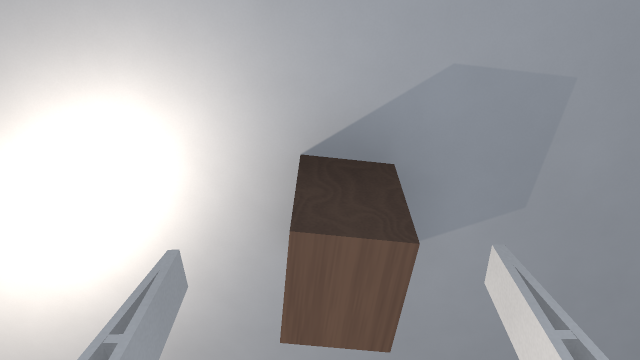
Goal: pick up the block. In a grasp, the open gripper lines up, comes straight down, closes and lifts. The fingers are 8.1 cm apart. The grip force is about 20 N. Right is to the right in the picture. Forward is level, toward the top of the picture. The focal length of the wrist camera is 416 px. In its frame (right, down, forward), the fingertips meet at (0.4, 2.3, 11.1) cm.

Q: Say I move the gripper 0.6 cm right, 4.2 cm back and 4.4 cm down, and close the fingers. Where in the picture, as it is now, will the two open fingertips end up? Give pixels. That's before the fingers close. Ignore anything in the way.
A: (247, 278) and (446, 276)

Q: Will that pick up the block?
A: Yes.
